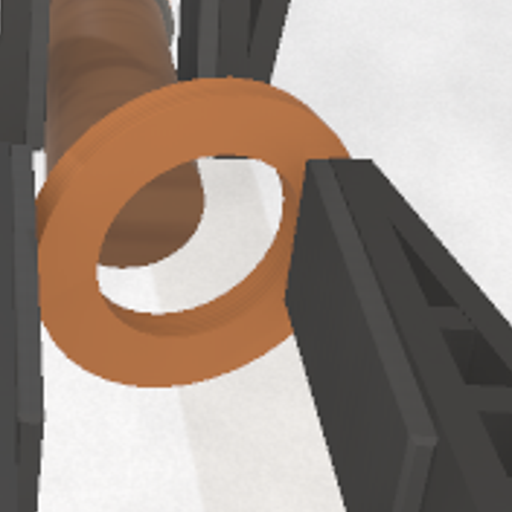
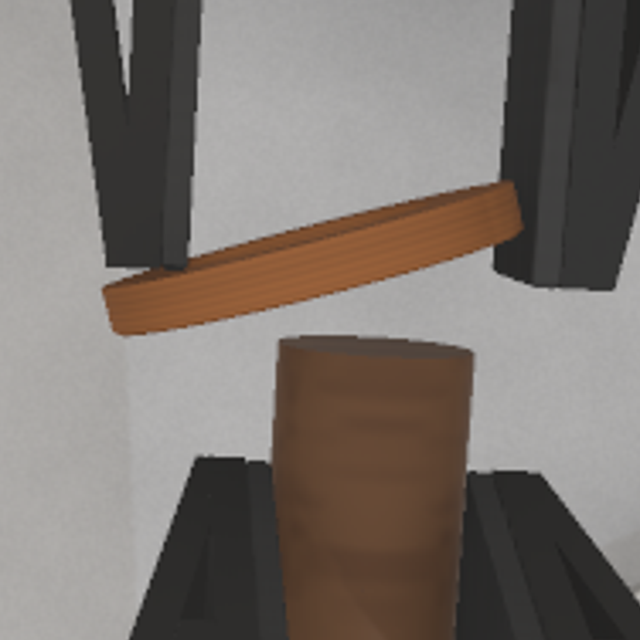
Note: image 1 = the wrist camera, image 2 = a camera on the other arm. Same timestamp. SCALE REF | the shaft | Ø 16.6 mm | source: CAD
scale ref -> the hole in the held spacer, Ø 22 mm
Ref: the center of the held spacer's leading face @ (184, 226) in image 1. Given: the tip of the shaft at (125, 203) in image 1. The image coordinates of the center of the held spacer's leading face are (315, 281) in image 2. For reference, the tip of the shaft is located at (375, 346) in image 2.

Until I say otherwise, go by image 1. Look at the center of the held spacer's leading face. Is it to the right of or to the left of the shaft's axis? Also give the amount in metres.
0.0055 m right
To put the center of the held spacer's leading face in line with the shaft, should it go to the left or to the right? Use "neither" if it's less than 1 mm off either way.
Left
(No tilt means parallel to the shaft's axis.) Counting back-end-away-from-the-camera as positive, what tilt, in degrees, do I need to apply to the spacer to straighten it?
-6 degrees
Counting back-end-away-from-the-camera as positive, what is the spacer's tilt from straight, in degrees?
6 degrees
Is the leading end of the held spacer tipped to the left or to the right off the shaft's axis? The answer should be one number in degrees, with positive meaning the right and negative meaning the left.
-17
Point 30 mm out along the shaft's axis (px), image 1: (151, 383)
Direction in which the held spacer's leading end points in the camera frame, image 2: [0.26, 0.96, 0.09]
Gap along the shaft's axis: 0.0053 m
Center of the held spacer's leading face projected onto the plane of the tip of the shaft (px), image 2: (311, 344)
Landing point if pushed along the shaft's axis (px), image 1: (178, 199)
